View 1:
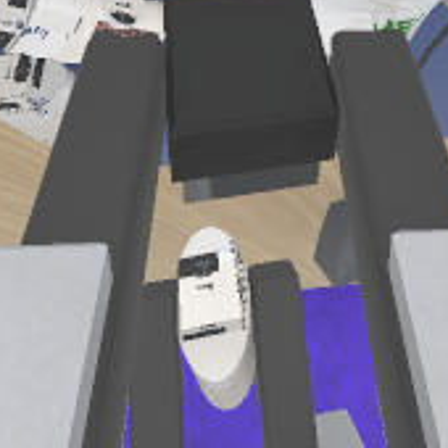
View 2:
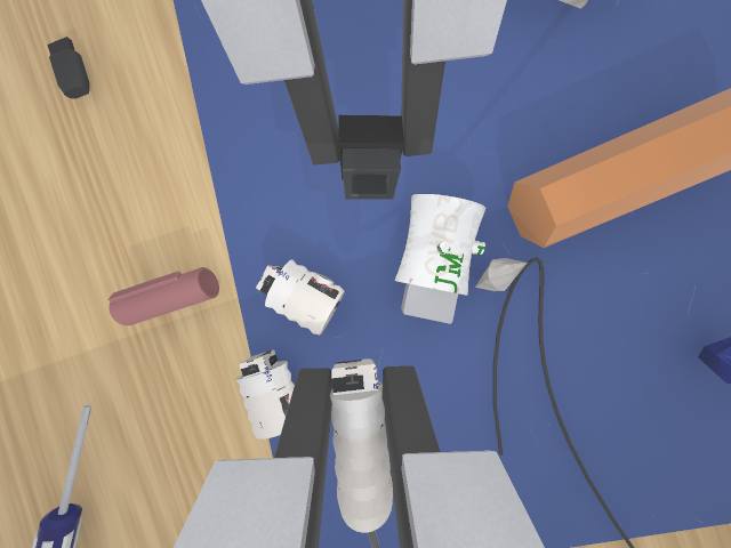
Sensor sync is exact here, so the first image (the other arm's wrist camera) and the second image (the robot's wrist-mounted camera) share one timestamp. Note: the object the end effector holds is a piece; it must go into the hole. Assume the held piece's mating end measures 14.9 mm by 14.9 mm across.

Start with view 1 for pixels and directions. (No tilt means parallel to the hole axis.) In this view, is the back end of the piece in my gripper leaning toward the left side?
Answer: No
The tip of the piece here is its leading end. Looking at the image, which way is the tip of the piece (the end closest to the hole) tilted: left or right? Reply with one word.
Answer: left
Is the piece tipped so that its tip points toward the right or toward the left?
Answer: Its tip points toward the left.
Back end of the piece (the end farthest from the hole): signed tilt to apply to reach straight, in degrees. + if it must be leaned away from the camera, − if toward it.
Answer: -4°
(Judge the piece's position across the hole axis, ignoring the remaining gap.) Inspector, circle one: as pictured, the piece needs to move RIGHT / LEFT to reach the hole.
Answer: Right
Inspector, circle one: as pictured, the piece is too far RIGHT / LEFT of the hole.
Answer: Left
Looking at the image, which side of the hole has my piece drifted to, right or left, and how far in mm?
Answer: Left, 7.2 mm
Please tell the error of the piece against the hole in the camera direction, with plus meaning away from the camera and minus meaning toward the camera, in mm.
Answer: +1.1 mm
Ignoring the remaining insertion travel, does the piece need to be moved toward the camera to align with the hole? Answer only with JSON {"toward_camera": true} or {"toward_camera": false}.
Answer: {"toward_camera": true}
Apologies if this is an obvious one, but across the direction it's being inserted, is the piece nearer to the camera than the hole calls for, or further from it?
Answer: further
